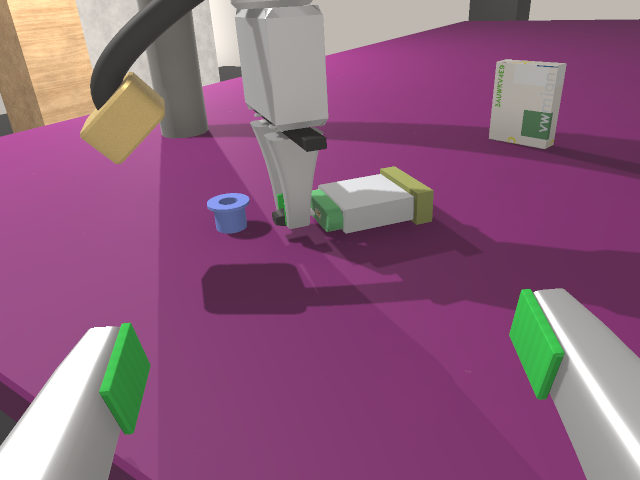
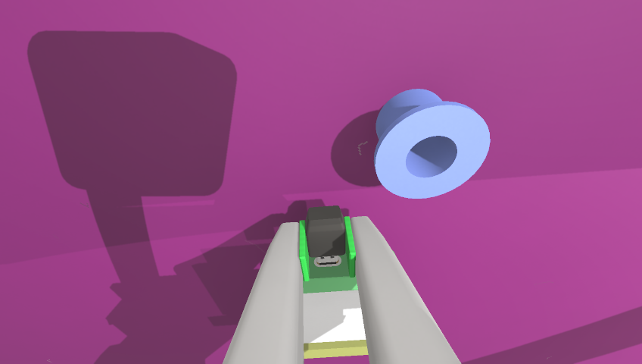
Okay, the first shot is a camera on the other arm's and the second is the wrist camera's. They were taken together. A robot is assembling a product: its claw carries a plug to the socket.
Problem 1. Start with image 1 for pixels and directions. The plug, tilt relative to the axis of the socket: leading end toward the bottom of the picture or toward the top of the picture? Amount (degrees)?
0°
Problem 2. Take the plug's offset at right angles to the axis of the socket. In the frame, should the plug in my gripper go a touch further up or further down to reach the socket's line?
down
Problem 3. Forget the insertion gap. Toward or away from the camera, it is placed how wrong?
Too much toward the camera
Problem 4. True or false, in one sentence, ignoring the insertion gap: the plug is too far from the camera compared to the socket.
False, it is not too far from the camera.
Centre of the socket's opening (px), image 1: [318, 213]
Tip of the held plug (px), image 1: [313, 211]
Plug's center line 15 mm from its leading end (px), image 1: [290, 215]
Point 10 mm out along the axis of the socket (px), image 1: [303, 215]
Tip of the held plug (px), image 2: [327, 259]
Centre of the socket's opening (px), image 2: [327, 261]
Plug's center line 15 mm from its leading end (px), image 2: [325, 234]
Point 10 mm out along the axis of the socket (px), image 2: [326, 245]
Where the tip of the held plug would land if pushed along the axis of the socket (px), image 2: [327, 264]
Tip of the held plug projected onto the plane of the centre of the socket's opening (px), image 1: [317, 210]
